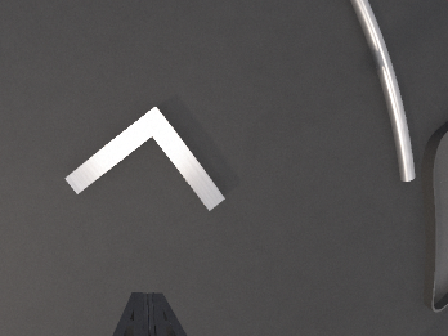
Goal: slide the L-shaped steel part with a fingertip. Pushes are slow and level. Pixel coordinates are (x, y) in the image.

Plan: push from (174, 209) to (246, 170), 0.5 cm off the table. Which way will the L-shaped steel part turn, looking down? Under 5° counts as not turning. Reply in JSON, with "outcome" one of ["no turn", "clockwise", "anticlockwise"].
{"outcome": "anticlockwise"}
